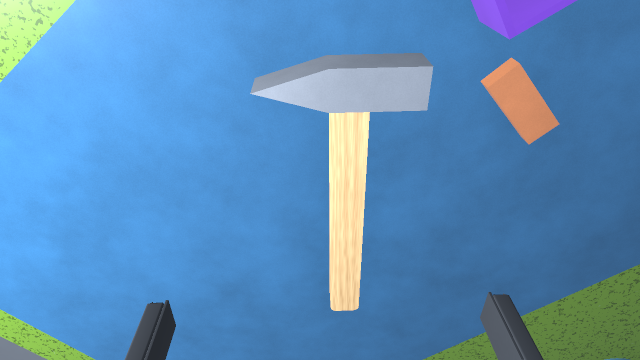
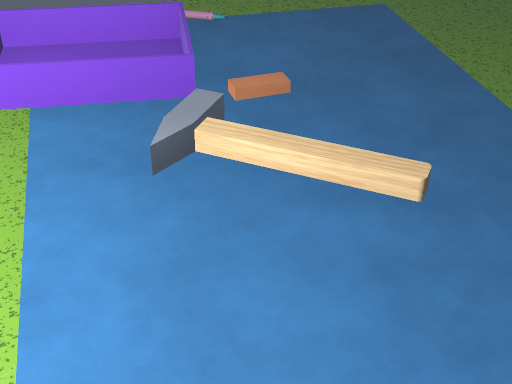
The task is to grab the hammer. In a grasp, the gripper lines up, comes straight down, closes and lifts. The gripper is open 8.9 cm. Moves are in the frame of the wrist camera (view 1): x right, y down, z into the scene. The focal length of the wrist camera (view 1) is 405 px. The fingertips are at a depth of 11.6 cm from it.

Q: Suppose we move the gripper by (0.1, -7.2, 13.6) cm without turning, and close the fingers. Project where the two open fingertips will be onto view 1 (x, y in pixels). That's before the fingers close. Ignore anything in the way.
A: (254, 124) and (397, 122)

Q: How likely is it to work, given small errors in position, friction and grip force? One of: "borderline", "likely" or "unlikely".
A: borderline
